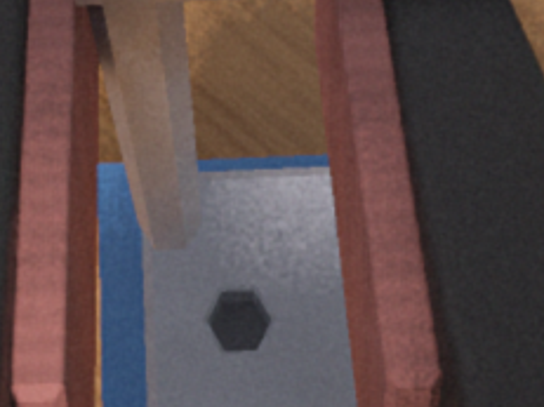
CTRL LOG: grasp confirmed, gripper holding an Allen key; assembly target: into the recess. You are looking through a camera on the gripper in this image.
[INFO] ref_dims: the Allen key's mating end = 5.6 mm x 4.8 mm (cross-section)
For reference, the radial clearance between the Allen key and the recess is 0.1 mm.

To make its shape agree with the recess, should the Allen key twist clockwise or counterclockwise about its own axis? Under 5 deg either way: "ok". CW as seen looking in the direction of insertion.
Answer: ok
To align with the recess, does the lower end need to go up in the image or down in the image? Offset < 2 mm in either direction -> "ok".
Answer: Down
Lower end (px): [170, 221]
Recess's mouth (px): [239, 320]
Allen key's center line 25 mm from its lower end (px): [159, 155]
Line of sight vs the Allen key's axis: 11 deg
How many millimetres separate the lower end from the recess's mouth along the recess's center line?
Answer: Can't tell exactly from nearly end-on: roughly 0 to 14 mm. A look from the side would settle it.
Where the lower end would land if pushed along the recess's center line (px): [173, 244]
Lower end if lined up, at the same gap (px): [239, 301]
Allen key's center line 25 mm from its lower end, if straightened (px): [159, 155]
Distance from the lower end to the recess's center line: 8.8 mm
